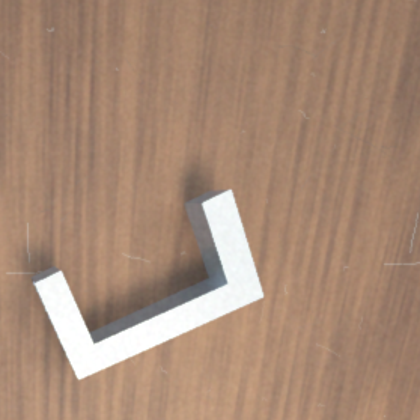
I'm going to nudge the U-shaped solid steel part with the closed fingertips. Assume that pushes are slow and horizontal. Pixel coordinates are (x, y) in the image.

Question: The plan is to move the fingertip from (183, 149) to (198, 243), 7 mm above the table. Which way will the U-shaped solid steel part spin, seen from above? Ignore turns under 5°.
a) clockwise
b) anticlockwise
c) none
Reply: a
